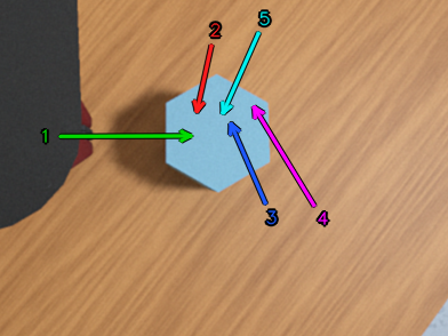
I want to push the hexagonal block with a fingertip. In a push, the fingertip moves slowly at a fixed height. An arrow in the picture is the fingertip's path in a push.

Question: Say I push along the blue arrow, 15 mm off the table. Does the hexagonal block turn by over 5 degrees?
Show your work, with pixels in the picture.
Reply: The push goes from (265, 203) to (231, 124).
In the picture, it goes mostly up.
The center of mass is at (213, 137).
The push's line passes right of the center of mass.
Pushing up, right of the center of mass, turns it counterclockwise.
Answer: Yes
